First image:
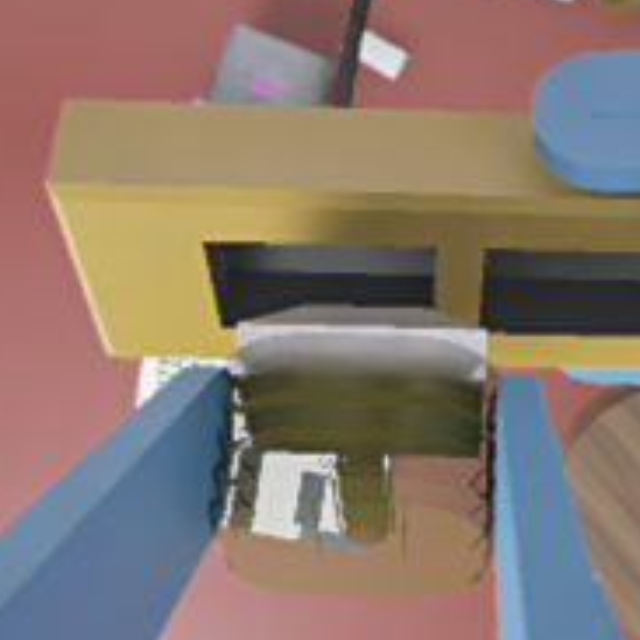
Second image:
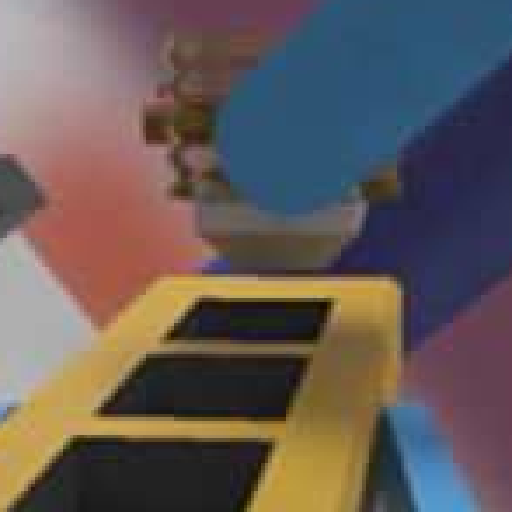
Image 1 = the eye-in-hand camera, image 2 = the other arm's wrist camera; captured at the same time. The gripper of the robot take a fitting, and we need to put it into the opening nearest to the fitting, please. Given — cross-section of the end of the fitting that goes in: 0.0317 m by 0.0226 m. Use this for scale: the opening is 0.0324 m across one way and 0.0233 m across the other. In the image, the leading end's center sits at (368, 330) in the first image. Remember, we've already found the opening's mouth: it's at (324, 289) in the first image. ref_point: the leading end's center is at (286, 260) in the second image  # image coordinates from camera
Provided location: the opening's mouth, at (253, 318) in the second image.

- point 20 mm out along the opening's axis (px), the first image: (315, 411)
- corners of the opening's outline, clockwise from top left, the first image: (201, 240), (437, 246), (434, 333), (220, 328)
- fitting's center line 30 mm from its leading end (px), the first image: (355, 534)
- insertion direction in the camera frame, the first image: [0.00, -0.84, 0.54]
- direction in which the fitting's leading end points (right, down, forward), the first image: [0.01, -0.84, 0.54]
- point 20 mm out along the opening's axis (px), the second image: (251, 190)
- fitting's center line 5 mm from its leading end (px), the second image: (286, 226)
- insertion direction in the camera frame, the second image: [0.01, 0.98, 0.20]
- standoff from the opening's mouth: 10.5 mm
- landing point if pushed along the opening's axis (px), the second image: (287, 329)
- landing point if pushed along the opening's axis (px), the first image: (372, 266)
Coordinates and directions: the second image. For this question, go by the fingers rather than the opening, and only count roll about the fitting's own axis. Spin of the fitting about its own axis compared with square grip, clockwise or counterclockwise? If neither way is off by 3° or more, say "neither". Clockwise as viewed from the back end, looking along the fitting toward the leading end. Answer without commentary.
neither
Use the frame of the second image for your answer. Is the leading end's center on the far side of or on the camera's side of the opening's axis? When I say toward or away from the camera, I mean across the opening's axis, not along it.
camera's side
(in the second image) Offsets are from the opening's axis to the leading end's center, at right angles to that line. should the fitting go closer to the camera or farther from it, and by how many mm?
farther from the camera, 7.8 mm
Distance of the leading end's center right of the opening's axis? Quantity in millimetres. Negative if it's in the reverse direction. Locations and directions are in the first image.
6.6
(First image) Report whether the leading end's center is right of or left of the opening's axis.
right
